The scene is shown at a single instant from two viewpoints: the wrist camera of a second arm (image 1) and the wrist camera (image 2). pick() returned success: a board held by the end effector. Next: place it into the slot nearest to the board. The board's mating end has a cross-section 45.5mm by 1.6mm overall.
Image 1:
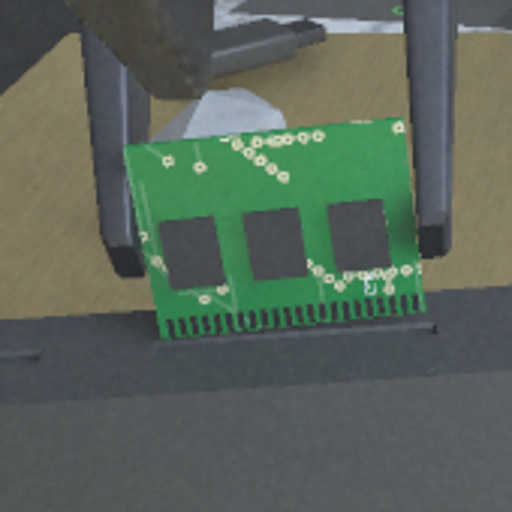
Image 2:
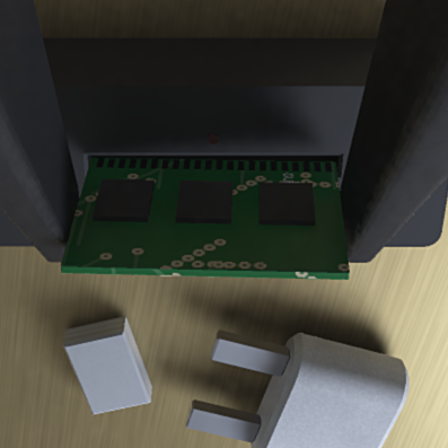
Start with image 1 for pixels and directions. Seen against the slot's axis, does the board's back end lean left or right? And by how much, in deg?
left, 3°
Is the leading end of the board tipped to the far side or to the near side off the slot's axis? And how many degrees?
far side, 4°
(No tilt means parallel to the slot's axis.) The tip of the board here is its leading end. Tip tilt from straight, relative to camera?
4° away from the camera.
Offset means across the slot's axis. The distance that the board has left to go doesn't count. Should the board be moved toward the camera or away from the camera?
toward the camera
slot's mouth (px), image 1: (295, 337)
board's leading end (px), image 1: (294, 323)
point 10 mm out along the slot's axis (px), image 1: (289, 285)
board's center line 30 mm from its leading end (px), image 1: (268, 167)
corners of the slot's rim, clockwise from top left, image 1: (157, 342), (432, 323), (433, 333), (155, 352)
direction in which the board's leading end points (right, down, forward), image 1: [0.09, 0.85, 0.52]
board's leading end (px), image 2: (213, 163)
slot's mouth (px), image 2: (213, 165)
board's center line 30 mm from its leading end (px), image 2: (206, 251)
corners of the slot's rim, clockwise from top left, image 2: (86, 156), (339, 156), (338, 174), (88, 174)
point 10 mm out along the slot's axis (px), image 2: (213, 188)
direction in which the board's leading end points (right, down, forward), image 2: [0.04, -0.65, 0.76]
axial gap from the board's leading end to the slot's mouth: 2.0 mm
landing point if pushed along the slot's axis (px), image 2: (213, 158)
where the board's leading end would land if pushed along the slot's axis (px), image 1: (295, 334)
